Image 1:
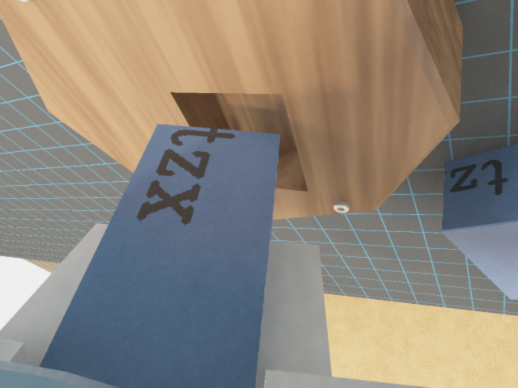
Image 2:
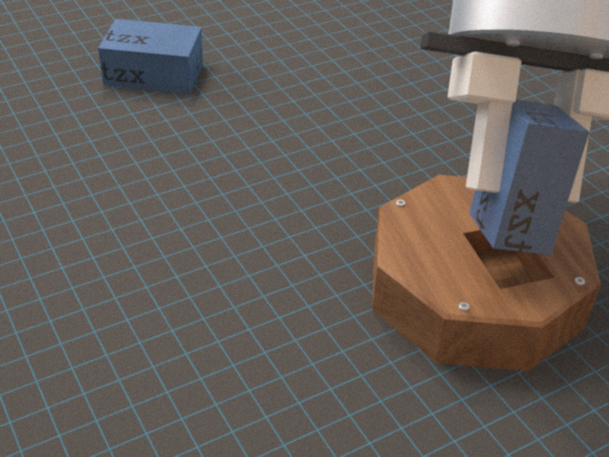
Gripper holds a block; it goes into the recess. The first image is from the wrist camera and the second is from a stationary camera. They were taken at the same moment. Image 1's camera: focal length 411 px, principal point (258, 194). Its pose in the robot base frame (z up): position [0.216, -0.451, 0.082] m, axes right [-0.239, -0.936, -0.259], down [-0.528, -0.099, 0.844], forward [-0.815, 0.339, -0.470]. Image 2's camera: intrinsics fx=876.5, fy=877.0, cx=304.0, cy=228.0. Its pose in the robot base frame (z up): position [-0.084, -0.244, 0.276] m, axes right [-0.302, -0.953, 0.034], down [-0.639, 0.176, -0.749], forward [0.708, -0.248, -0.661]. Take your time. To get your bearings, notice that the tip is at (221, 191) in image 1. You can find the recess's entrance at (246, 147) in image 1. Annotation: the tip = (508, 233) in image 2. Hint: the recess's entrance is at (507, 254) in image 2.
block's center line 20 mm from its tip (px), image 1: (204, 263)
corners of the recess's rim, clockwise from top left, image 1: (169, 92), (282, 94), (308, 191), (221, 183)
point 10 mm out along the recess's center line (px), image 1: (234, 182)
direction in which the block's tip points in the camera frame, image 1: [0.10, -0.69, 0.72]
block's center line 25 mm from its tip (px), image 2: (524, 177)
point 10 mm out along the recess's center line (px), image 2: (512, 237)
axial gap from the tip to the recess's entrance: 12.6 mm
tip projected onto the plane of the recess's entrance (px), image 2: (502, 256)
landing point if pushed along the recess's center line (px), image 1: (237, 147)
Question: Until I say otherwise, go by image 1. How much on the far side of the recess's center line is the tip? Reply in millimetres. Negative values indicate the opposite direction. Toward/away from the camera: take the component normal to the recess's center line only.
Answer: 1.4
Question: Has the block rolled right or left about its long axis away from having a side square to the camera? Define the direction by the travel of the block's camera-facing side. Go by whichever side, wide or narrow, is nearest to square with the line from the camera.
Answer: left
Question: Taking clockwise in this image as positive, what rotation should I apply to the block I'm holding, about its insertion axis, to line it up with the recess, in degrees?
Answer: -13°
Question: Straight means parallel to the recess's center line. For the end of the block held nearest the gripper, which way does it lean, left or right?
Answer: right
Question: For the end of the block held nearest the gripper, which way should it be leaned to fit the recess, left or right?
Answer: left
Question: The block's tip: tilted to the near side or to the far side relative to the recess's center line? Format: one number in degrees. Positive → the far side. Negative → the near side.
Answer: 19
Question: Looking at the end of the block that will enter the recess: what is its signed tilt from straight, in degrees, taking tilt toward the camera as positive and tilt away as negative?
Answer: -19°
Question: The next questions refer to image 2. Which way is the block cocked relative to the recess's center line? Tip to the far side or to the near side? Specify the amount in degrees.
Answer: 19 degrees to the near side
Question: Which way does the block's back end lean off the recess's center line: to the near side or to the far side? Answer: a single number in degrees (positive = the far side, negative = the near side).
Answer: 19
